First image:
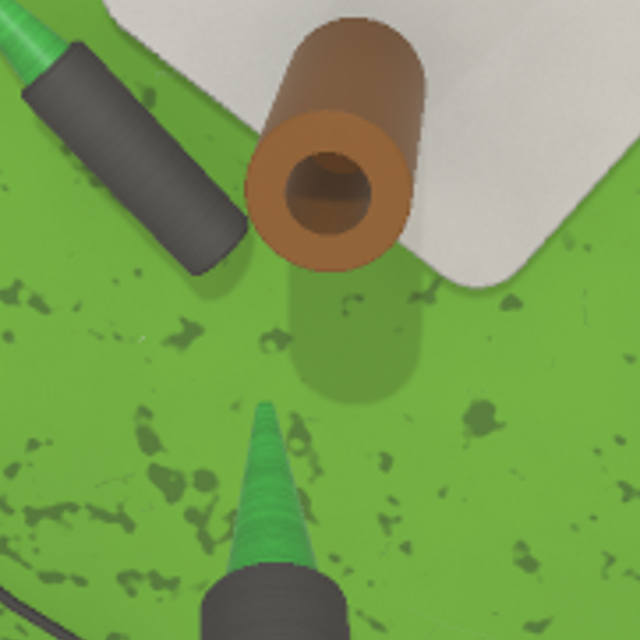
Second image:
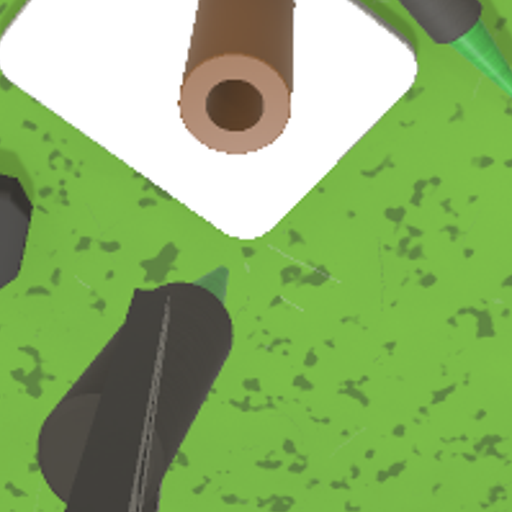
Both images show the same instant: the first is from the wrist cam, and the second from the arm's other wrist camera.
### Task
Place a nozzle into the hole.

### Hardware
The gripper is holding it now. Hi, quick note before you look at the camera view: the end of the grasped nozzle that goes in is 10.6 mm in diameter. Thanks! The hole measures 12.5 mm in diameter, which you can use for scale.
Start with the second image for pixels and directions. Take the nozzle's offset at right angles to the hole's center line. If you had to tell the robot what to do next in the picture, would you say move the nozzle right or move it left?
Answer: I'd say move it left.

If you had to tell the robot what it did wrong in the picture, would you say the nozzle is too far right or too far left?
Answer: I'd say it's too far right.

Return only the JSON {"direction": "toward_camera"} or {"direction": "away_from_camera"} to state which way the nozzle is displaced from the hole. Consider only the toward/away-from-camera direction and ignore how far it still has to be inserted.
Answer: {"direction": "toward_camera"}

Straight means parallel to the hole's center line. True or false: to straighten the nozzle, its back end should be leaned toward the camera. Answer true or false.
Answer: false

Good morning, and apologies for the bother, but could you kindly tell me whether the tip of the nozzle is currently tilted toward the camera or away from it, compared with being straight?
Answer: Away

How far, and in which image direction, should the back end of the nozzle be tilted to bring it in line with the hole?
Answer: 9.1° to the right

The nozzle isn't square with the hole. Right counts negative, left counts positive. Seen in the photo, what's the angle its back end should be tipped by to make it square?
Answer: -9.1°

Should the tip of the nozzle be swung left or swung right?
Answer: It should be swung left.
